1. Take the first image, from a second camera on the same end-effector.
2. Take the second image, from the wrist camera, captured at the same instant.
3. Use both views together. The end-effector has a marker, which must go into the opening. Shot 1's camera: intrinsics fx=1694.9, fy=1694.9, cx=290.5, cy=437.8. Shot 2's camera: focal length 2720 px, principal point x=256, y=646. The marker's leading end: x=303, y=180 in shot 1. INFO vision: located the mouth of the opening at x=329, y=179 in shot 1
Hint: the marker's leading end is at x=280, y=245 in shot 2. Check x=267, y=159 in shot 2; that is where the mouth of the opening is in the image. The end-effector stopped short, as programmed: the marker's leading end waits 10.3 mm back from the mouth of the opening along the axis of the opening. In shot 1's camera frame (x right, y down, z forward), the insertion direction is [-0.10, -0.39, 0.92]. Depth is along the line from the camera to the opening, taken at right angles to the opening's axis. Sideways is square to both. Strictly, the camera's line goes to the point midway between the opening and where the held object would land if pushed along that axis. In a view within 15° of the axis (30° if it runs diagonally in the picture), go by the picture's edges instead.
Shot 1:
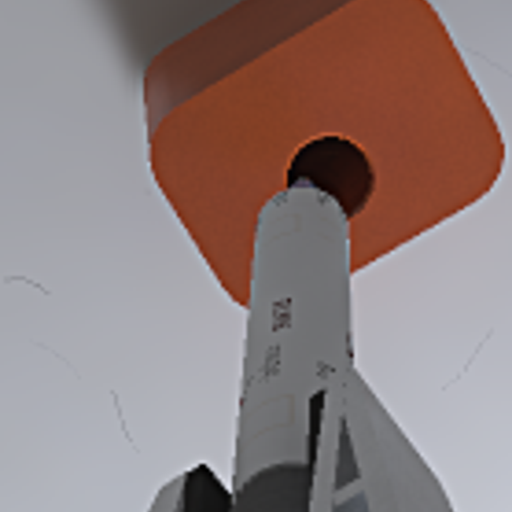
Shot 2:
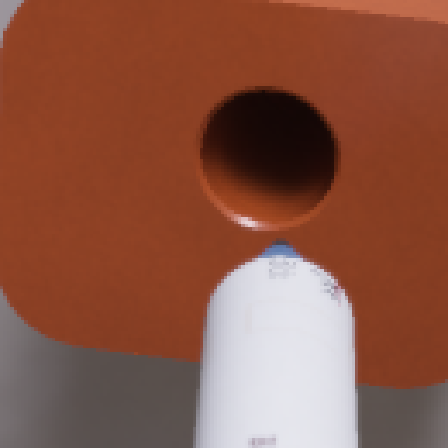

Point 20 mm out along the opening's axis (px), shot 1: x=345, y=212
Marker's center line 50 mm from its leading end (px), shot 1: x=300, y=311
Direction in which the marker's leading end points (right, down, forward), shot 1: [0.02, -0.47, 0.88]
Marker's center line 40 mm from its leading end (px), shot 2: x=277, y=408
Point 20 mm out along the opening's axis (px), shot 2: x=233, y=228
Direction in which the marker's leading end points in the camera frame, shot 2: [0.02, -0.47, 0.88]
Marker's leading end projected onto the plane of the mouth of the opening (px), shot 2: x=296, y=209
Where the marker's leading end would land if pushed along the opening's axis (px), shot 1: x=297, y=164
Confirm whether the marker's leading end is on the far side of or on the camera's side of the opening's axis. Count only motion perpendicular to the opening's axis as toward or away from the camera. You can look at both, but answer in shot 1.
Camera's side
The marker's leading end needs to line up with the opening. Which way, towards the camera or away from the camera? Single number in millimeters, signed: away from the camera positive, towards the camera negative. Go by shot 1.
4.4
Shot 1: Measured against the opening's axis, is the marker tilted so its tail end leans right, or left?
Left
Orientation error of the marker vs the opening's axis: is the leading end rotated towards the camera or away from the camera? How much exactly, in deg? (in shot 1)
Towards, 2 degrees
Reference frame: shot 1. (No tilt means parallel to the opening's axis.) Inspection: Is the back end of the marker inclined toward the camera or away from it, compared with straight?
The back end is inclined 2° away from the camera.
